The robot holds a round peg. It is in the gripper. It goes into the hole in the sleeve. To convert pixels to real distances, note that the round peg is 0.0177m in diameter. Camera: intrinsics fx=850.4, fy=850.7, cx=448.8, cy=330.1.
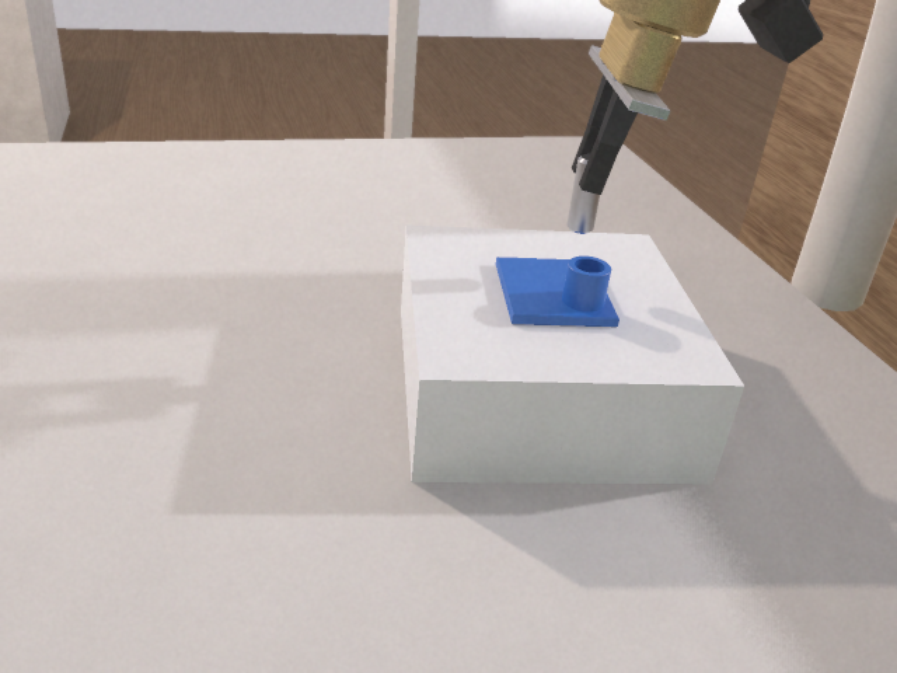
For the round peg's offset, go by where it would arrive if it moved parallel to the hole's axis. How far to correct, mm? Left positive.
-10.4 mm
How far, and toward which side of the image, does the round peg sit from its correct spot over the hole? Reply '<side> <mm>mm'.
left 10.4mm
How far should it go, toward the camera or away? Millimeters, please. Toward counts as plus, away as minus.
+37.4 mm
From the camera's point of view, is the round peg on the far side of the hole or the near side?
The far side
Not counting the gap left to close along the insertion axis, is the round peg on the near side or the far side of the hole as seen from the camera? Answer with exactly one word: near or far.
far
